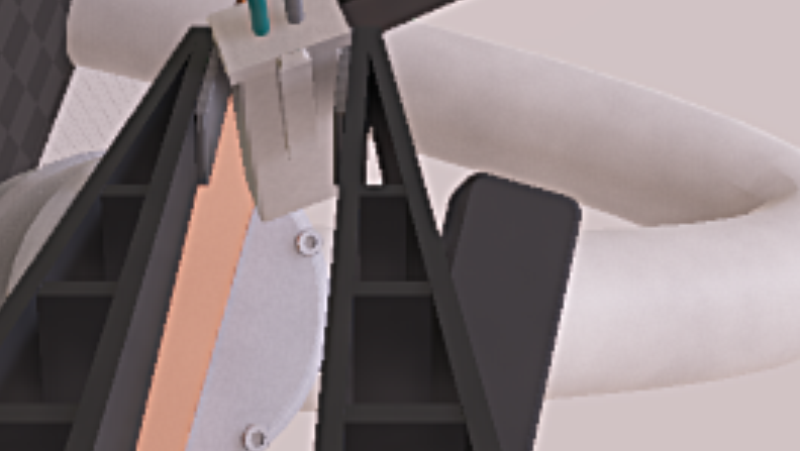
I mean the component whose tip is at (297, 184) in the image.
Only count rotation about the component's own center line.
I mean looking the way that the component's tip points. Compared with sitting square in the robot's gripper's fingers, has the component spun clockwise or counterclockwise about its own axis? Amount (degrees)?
counterclockwise, 22 deg
